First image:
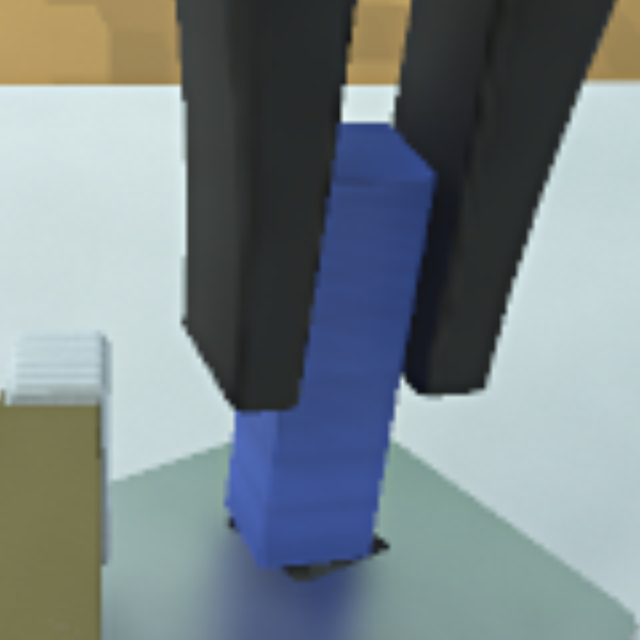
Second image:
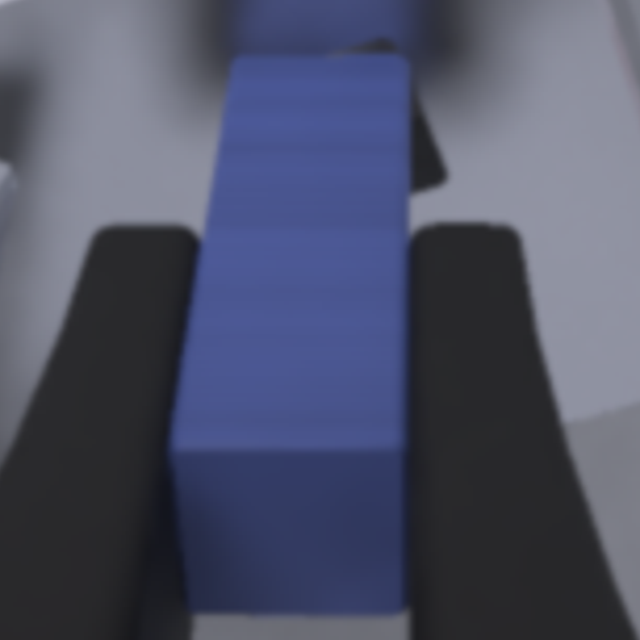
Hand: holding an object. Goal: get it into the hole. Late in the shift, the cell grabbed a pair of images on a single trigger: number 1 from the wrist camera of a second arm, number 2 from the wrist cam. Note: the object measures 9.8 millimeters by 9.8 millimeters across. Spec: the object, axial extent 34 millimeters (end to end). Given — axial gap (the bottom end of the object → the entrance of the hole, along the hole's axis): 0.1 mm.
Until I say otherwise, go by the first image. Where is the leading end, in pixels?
(296, 530)
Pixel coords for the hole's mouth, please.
(307, 534)
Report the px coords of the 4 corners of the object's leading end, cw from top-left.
(222, 503), (330, 492), (372, 559), (259, 571)
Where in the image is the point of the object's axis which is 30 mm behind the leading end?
(344, 203)
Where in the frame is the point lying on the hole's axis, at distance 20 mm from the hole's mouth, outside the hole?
(339, 325)
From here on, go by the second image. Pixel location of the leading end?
(322, 130)
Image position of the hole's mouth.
(338, 136)
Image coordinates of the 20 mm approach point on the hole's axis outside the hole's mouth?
(325, 343)
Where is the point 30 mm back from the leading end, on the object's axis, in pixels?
(296, 470)
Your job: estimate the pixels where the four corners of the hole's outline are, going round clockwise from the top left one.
(220, 90), (392, 33), (453, 183), (288, 233)
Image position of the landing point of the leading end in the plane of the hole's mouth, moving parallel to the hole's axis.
(322, 129)
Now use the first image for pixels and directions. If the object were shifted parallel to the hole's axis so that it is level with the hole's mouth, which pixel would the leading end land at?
(295, 532)
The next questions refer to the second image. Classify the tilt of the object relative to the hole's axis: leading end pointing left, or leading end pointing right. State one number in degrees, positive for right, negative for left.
0.0
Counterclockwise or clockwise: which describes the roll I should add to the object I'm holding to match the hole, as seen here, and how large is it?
Counterclockwise, 19.8°.
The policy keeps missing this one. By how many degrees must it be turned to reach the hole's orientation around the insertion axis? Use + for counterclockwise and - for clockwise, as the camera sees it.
19.8°
